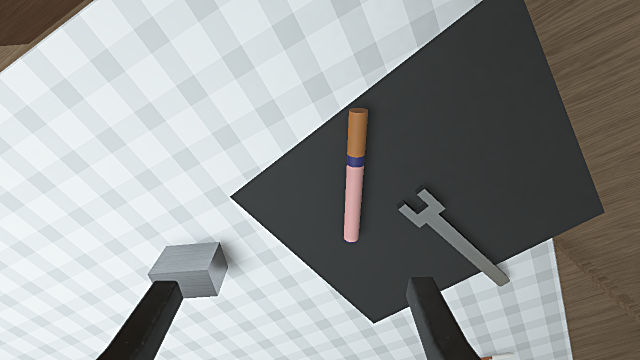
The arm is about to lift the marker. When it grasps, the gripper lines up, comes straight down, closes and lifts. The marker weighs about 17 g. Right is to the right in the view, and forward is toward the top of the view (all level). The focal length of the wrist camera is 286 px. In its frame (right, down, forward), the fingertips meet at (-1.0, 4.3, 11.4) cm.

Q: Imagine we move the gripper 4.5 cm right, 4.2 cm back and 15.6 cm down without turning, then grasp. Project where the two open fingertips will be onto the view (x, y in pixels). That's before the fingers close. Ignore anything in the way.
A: (307, 184) and (402, 183)

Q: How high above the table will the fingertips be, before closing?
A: 1.4 cm

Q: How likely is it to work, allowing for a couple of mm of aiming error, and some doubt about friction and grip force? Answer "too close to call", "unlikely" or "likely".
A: unlikely
